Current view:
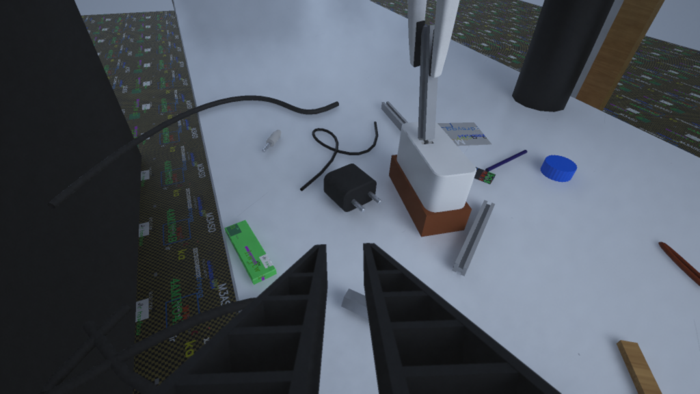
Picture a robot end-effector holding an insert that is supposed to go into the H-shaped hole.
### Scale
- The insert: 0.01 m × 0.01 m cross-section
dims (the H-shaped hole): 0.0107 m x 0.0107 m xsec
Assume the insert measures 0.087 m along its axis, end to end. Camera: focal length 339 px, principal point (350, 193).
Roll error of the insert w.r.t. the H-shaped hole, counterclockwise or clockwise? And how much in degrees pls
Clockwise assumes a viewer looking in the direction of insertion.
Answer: Unclear from this view: somewhere between 8° clockwise and 31° counterclockwise. I'd look again from closer, or from another side.
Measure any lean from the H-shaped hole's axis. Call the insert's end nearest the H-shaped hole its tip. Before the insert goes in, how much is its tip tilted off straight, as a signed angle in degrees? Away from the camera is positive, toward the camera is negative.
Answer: -17°
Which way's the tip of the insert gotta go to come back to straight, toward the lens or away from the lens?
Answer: Away
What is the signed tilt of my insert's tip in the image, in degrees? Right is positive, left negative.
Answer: 9°
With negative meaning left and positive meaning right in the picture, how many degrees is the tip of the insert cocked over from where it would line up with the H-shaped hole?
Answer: 9°
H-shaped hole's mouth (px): (425, 140)
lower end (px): (426, 138)
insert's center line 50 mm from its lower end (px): (428, 76)
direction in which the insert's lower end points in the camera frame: [0.04, 0.93, 0.36]
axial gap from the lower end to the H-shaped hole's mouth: 2 mm
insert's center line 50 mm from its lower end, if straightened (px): (438, 81)
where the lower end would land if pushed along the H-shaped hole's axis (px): (425, 140)
